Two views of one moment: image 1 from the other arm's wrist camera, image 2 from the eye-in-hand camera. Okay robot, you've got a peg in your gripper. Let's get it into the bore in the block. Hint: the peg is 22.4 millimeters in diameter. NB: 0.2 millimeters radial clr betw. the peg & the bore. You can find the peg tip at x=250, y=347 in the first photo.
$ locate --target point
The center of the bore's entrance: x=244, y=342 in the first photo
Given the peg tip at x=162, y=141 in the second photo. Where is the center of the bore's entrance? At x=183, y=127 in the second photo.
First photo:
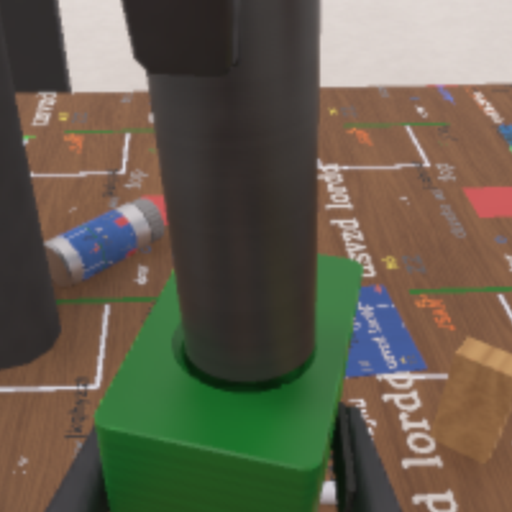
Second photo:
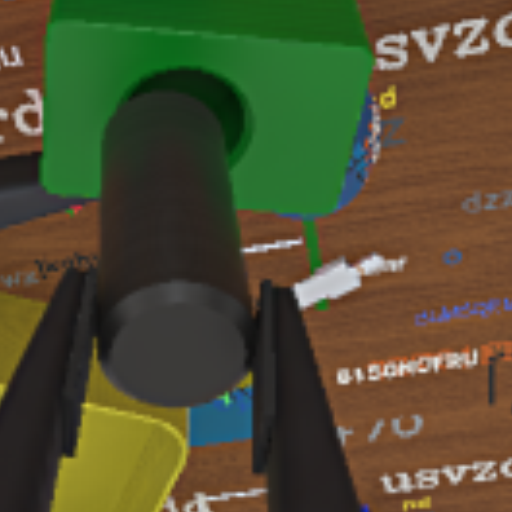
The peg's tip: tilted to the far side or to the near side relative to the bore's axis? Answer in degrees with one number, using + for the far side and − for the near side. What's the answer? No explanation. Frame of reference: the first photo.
-3

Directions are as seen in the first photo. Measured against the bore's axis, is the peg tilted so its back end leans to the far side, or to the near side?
far side

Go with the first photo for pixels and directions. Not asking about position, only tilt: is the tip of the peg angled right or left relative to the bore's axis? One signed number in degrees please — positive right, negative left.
5

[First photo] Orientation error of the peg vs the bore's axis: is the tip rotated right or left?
right

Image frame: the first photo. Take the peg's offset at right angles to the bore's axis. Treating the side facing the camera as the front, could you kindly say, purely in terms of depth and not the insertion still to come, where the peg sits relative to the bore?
In front of it

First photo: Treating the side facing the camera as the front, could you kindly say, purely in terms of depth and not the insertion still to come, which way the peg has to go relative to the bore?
Toward the back
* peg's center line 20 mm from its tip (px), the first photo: x=243, y=244
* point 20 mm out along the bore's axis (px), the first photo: x=247, y=246
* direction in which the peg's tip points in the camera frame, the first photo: [0.08, 0.75, 0.65]
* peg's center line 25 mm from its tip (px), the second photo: x=167, y=214
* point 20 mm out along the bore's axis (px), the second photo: x=184, y=192
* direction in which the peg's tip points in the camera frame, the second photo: [-0.03, -0.57, 0.82]
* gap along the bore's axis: 2.3 mm
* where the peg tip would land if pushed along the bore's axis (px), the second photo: x=162, y=134
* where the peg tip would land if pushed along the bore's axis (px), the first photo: x=250, y=357
